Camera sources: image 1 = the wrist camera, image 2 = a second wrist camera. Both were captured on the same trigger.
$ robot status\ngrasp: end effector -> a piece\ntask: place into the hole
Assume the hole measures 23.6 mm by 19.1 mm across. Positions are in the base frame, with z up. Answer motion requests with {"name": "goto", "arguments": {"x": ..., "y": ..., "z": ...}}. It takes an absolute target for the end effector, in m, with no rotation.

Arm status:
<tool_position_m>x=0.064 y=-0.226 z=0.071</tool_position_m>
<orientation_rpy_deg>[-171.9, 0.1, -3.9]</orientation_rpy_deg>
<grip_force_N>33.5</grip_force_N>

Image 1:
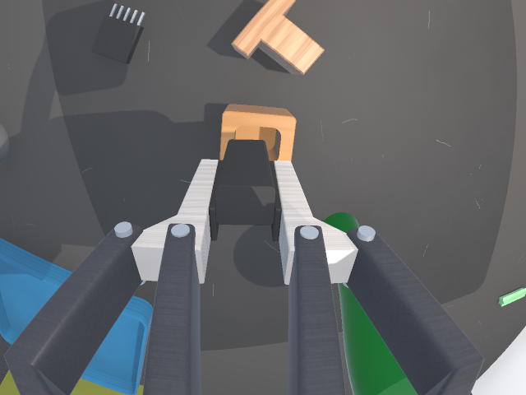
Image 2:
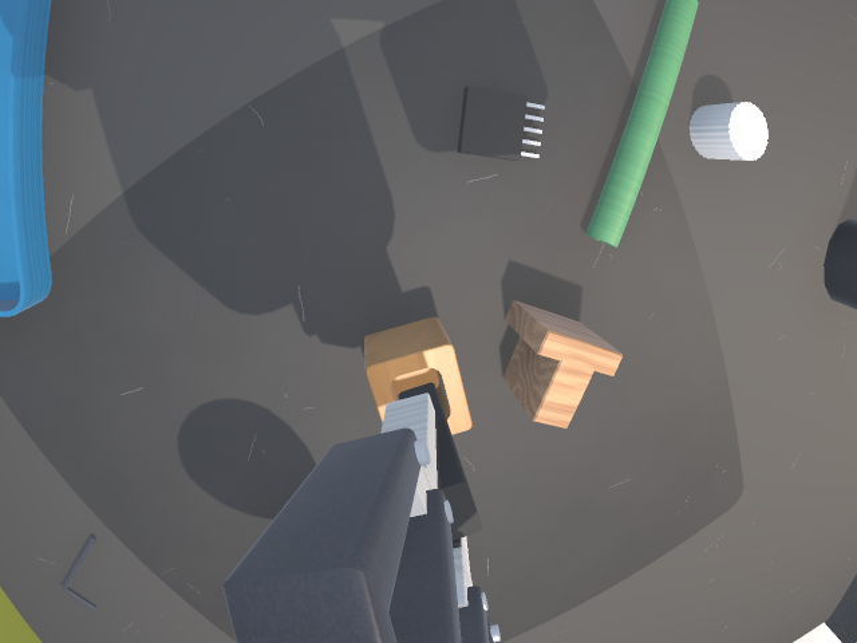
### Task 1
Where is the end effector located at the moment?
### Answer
x=0.064 y=-0.226 z=0.071
